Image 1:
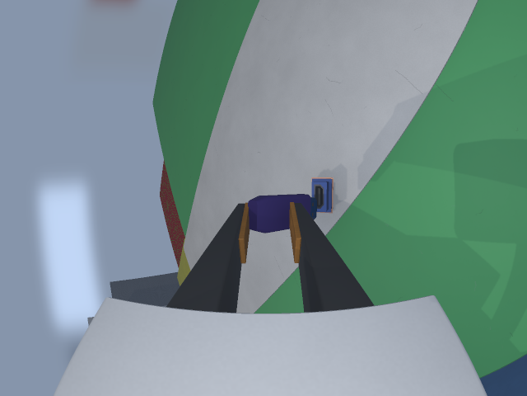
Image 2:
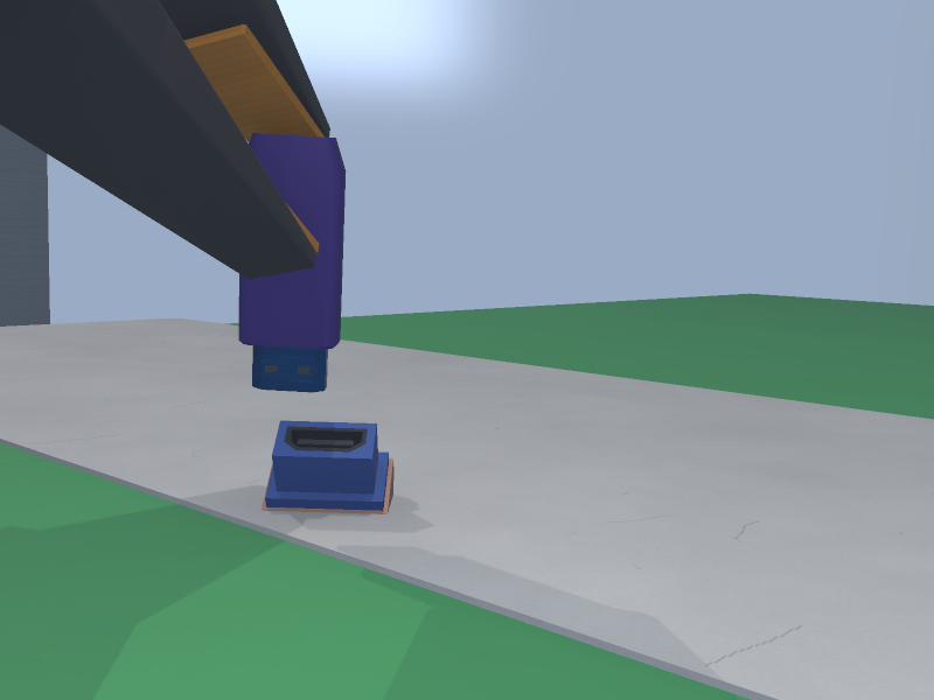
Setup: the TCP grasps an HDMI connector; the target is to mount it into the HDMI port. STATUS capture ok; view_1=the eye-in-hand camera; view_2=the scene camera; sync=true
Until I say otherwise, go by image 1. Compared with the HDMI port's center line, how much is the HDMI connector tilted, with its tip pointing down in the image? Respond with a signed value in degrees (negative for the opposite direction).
1

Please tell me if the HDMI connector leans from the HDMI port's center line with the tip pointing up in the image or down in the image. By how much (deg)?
1° down

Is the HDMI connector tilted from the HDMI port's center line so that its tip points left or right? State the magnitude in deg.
27° right

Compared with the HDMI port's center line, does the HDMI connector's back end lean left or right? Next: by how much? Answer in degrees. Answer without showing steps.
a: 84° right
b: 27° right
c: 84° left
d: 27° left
d

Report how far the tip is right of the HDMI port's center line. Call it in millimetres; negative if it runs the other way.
-0.6

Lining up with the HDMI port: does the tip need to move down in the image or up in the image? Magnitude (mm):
6.3 mm up

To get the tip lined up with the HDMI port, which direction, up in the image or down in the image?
Up

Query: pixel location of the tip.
(314, 208)

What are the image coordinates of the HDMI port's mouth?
(319, 196)

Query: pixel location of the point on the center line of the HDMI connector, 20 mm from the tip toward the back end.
(292, 211)

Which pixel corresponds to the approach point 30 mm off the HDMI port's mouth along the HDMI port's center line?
(309, 201)

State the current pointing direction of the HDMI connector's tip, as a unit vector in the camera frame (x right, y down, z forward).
[0.78, -0.04, 0.63]

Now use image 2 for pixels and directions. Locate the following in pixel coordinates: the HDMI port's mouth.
(325, 439)

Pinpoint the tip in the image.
(288, 388)

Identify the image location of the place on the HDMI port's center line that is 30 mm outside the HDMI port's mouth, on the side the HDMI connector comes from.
(314, 319)

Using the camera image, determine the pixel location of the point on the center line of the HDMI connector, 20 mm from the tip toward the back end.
(291, 285)

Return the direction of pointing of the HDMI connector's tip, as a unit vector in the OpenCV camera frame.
[-0.06, 0.98, 0.20]

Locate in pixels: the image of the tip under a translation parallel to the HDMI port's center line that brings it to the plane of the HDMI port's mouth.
(294, 436)

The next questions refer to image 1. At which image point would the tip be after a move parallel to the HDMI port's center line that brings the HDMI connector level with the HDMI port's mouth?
(318, 206)
